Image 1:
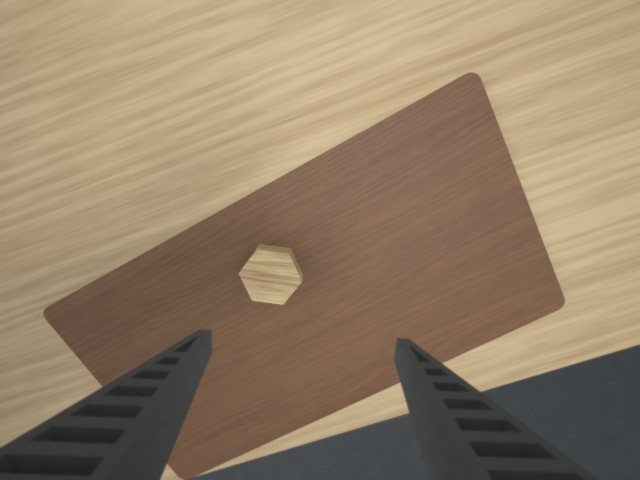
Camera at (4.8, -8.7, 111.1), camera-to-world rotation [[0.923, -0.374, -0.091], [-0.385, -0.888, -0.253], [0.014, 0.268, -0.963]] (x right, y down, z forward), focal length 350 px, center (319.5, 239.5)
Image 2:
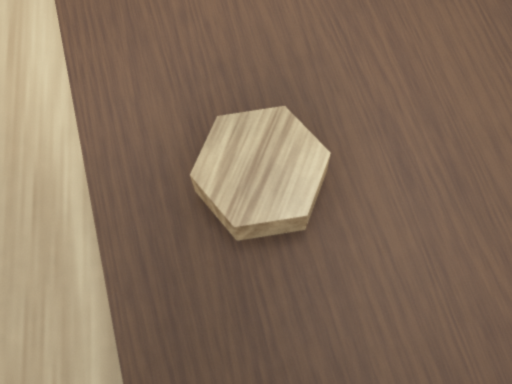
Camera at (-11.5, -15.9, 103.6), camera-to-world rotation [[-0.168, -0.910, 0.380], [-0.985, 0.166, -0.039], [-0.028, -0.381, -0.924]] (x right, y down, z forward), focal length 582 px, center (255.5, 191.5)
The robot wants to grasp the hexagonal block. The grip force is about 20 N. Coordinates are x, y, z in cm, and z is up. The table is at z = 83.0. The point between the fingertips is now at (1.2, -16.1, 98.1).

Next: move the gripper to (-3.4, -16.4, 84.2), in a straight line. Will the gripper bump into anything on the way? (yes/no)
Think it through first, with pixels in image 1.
Path of the gripper's tip: (304, 345) to (258, 272)
Height above the table: 15.1 cm to 1.2 cm
Nothing is in the way.
Answer: no
